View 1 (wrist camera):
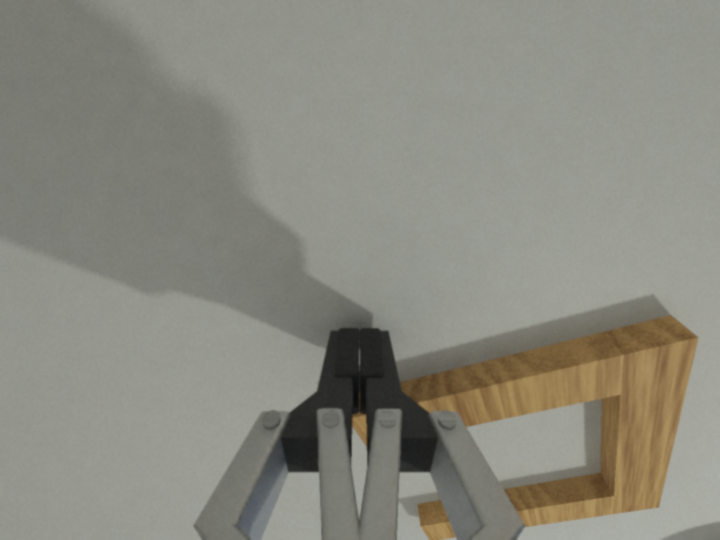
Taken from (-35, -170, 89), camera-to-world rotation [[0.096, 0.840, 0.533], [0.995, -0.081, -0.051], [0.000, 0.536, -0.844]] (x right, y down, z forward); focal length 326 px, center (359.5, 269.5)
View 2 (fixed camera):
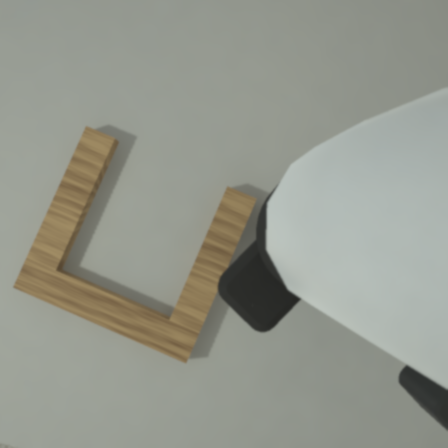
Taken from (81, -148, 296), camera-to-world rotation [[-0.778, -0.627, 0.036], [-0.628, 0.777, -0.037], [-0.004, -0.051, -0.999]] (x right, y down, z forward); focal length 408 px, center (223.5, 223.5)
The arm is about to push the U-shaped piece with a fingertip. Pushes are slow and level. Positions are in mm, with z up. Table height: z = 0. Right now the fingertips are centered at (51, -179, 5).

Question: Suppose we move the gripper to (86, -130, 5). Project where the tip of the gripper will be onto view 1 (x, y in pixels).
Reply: (485, 400)

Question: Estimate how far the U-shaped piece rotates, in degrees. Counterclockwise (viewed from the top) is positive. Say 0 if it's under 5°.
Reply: 0
